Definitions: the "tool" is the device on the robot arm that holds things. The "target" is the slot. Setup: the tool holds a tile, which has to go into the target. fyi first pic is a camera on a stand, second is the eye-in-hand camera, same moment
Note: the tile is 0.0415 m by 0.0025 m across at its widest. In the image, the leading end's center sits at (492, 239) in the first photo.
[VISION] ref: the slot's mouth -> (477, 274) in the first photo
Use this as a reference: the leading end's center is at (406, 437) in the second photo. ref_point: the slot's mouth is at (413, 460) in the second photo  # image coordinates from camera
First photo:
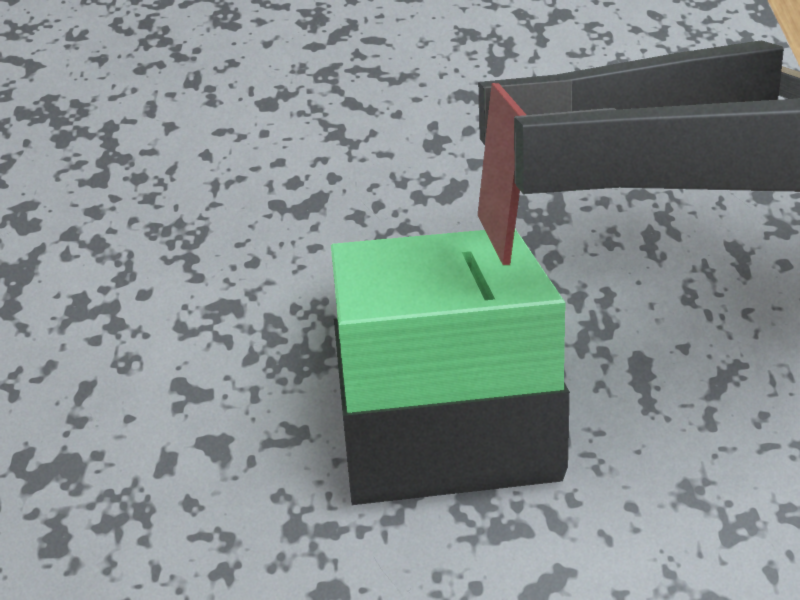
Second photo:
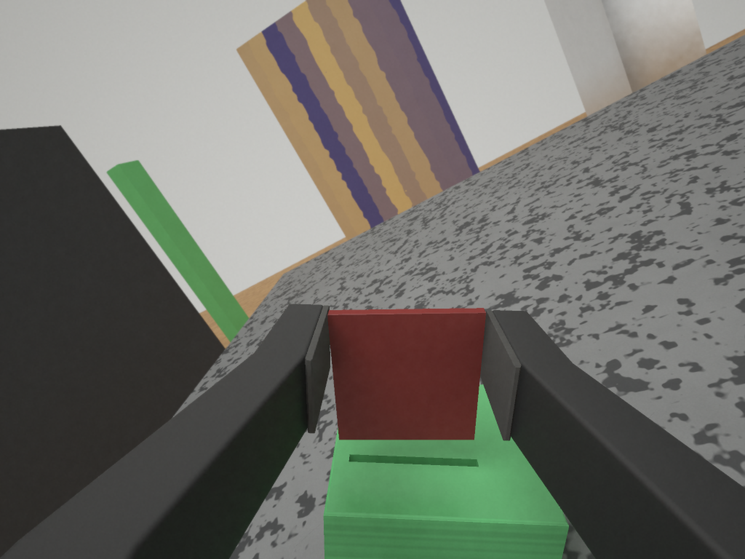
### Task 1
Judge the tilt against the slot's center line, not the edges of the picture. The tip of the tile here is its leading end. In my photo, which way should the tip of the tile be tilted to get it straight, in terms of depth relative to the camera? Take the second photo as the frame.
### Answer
Toward the camera

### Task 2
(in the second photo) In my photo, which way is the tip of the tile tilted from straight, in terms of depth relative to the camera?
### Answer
Away from the camera

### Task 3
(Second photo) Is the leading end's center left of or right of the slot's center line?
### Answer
Left

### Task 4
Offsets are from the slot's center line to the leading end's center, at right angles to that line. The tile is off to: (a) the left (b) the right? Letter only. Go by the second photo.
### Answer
a

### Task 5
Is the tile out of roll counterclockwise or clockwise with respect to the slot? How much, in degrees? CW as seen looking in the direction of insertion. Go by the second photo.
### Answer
0°

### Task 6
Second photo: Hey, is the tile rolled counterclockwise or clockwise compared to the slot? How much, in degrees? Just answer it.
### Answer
0°

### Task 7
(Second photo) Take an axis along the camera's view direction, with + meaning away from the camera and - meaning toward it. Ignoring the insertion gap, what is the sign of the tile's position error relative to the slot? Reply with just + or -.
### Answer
-

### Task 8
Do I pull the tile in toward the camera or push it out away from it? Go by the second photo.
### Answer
Push it out away from the camera, 5.0 mm.

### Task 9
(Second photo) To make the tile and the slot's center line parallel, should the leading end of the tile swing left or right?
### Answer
Left

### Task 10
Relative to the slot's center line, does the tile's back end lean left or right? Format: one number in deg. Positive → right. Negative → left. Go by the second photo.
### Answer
-2

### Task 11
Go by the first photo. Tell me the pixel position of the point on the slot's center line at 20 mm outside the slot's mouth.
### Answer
(476, 216)

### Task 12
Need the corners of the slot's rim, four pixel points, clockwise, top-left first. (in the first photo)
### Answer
(461, 252), (471, 251), (495, 299), (484, 300)

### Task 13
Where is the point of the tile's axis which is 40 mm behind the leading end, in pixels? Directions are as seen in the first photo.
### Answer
(507, 116)

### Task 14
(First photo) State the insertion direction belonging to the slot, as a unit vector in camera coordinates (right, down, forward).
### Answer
[0.06, 0.91, 0.41]

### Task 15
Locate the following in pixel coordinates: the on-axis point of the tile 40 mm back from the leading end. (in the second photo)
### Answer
(405, 328)

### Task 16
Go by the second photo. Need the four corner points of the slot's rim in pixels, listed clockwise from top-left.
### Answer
(349, 454), (477, 459), (478, 466), (348, 461)

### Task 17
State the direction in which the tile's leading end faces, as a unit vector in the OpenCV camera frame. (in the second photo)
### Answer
[0.04, 0.89, 0.45]

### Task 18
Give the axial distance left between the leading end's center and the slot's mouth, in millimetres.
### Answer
13.1 mm

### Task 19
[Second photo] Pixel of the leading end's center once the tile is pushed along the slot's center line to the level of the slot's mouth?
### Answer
(404, 470)

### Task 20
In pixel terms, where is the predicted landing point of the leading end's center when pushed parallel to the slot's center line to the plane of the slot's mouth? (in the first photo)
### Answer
(493, 276)

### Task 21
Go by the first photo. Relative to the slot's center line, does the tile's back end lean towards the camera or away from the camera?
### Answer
Towards
